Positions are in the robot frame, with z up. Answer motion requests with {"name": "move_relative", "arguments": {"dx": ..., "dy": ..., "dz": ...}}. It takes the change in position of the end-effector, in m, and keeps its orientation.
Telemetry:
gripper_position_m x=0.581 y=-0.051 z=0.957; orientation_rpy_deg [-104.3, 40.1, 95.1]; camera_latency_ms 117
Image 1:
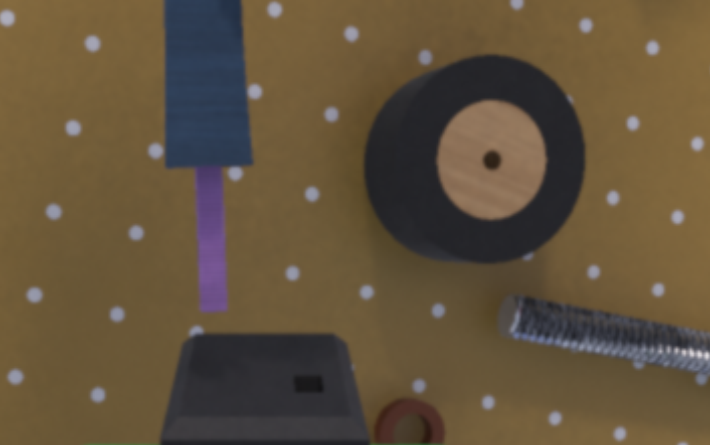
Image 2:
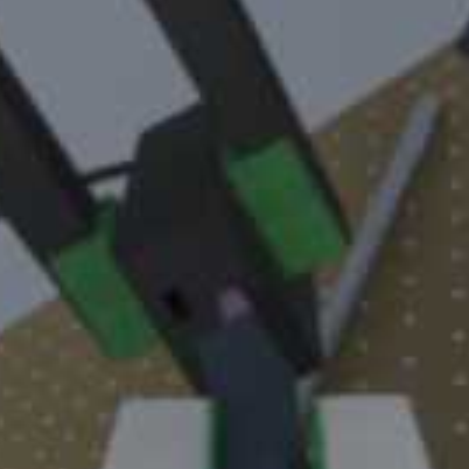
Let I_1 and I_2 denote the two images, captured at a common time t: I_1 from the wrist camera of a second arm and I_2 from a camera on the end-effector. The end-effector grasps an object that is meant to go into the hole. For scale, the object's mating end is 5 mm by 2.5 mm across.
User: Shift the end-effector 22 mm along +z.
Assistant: {"name": "move_relative", "arguments": {"dx": 0.000, "dy": 0.000, "dz": 0.022}}
